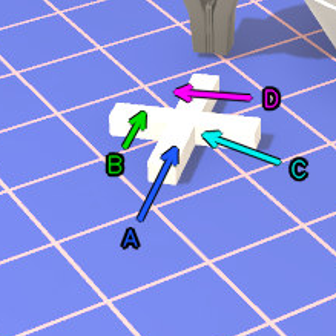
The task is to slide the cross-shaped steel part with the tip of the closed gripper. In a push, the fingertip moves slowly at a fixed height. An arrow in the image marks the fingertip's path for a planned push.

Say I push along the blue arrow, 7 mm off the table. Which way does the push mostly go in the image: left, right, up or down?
up

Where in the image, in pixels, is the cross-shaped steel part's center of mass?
(185, 126)

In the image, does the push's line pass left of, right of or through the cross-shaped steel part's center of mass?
Through it

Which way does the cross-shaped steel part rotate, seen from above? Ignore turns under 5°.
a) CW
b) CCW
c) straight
c
